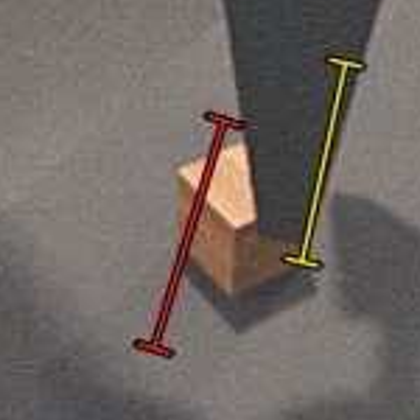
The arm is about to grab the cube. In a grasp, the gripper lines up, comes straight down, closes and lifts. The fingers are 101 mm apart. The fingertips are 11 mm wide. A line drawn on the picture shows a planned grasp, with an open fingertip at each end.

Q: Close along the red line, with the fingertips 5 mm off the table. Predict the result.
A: It slips out as the fingers close.
